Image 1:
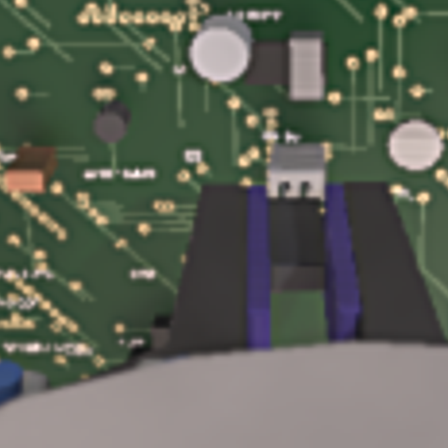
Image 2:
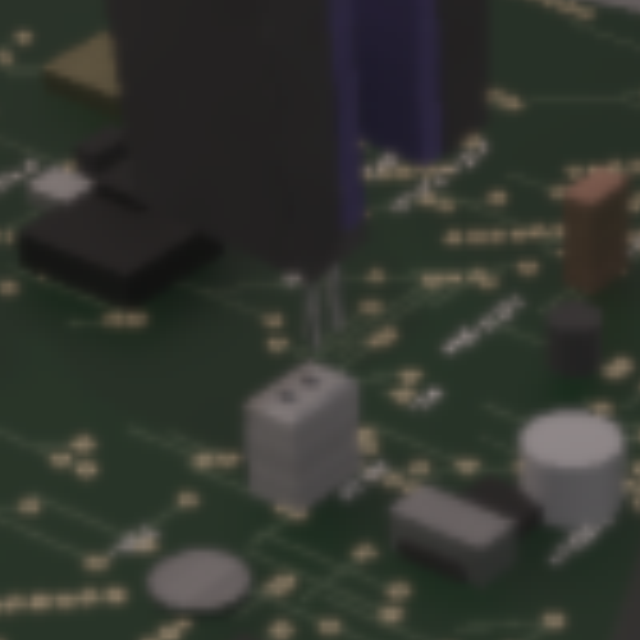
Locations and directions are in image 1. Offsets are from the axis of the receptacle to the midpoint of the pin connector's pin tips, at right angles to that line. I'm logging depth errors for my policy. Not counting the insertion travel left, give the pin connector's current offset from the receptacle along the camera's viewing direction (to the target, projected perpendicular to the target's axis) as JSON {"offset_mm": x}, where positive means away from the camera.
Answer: {"offset_mm": -2}

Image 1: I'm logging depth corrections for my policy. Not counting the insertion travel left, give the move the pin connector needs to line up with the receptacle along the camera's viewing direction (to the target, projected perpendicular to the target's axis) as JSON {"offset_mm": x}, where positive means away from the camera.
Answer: {"offset_mm": 2}

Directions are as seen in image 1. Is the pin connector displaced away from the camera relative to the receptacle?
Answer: No

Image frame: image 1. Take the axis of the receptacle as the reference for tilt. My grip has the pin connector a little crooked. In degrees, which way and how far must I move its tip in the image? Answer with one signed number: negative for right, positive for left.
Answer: -5°

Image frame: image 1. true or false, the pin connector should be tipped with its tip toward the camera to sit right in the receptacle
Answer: true

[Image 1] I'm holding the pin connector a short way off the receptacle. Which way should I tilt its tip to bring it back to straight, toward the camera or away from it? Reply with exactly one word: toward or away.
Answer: toward

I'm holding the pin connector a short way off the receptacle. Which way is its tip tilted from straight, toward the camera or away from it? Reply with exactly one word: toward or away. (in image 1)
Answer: away
